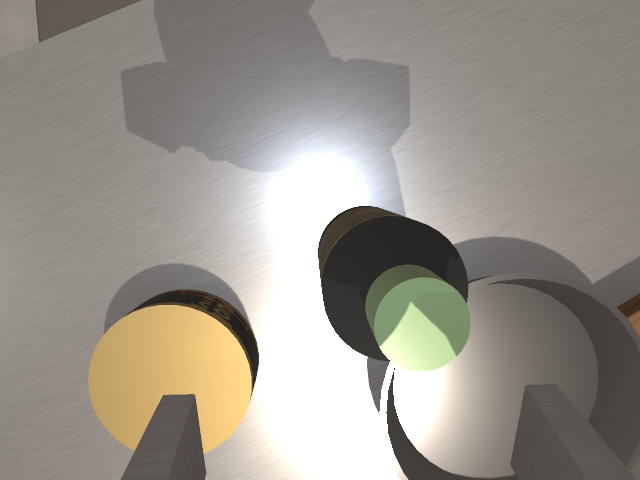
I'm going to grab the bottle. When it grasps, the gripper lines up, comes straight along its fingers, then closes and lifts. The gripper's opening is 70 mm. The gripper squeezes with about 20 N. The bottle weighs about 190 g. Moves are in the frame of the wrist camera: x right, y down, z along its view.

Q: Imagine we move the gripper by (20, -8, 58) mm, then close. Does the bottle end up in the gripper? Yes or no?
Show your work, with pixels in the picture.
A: Open fingertips: (301, 340) and (502, 335)
Their height above the table: 113 mm
Way in: clear.
The fingers overlap it by 25 mm from their tips.
Width at the pads: 28 mm
Once gripped, the pads press on it about 25° from head-on.
Weight: about 190 g
Center of mass: (380, 271)
The pads can hold that.
Answer: Yes

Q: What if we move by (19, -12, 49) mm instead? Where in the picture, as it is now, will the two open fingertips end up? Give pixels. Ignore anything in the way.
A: (297, 336) and (510, 331)

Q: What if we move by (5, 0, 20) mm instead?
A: (240, 404) and (505, 396)

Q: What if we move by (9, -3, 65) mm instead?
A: (271, 350) and (464, 345)
